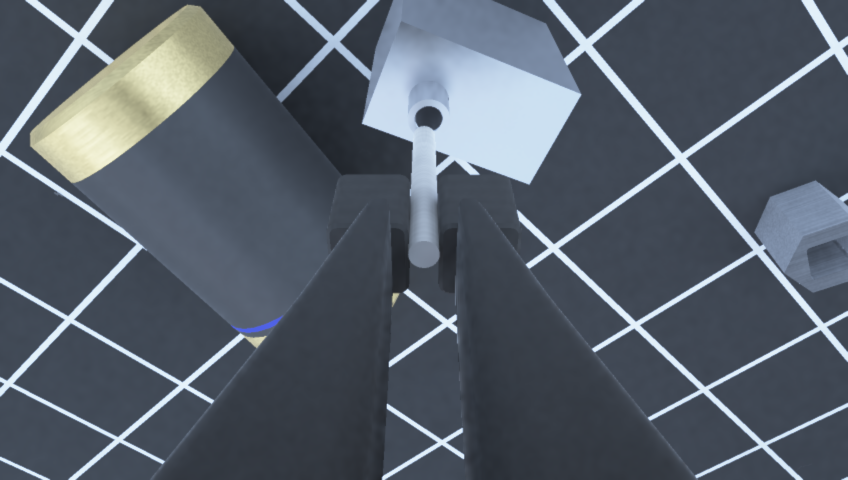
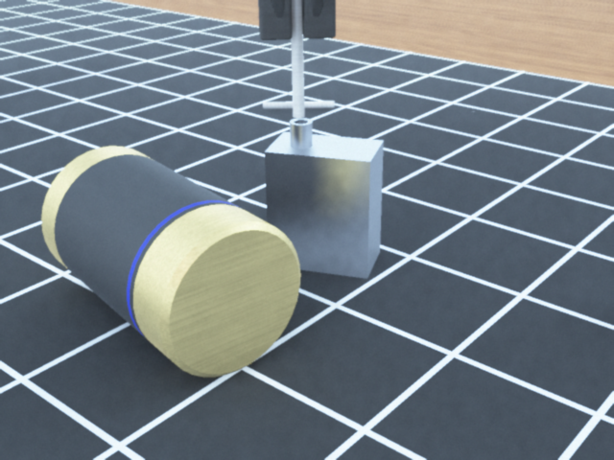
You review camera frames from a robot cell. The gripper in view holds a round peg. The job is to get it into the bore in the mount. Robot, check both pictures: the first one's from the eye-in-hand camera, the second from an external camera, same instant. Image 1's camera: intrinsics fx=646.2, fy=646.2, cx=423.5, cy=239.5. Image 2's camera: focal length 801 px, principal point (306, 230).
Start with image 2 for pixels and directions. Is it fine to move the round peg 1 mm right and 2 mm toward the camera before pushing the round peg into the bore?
No. That move goes the wrong way. Tilt the round peg's rear end 6 degrees toward the camera, pivoting on its leading end. Shift the round peg 1 mm right and 2 mm away from the camera. Then guide it straight in.

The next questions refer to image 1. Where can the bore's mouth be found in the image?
(428, 119)

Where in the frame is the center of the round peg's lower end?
(424, 136)

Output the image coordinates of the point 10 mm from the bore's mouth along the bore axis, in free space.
(429, 142)

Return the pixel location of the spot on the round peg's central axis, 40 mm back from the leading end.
(423, 236)

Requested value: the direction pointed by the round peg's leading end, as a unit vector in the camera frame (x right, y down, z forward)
[0.00, -0.49, 0.87]

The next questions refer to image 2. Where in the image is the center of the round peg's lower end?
(299, 116)

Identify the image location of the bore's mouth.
(300, 121)

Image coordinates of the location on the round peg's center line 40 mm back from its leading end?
(296, 4)

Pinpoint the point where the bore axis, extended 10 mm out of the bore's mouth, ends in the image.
(300, 95)

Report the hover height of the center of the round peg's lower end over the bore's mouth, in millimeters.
3 mm

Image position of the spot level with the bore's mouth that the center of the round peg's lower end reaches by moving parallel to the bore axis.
(299, 123)

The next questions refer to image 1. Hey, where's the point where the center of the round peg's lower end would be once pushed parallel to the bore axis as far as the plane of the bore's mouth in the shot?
(424, 130)
